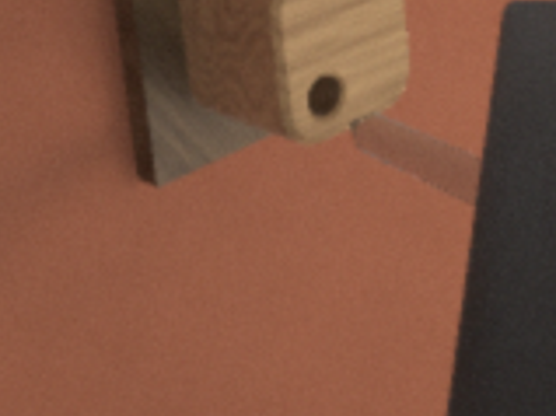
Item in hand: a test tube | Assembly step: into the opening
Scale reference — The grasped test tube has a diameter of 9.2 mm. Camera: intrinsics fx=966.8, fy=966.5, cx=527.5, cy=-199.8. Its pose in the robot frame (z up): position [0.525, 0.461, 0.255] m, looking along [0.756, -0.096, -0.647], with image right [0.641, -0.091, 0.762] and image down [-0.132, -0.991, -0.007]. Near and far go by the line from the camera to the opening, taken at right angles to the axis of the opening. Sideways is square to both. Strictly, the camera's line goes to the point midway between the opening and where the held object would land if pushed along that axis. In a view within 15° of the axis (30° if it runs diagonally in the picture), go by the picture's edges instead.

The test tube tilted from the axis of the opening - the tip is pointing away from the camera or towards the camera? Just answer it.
away
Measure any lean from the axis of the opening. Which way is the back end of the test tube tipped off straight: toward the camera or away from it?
The back end is tipped toward the camera.
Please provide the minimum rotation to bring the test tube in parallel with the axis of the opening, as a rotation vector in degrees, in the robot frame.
[1, 9, 0]
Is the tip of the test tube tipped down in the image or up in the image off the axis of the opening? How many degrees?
4 degrees up
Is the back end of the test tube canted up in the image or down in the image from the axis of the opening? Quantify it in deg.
4 degrees down
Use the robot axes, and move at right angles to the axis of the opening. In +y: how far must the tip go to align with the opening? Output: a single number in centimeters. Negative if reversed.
+0.22
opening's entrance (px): (326, 96)
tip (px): (353, 124)
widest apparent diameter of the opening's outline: 44 px
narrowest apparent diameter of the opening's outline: 32 px
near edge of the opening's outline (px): (311, 91)
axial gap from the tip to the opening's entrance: 1.59 cm
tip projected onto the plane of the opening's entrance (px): (312, 111)
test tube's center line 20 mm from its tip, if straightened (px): (409, 142)
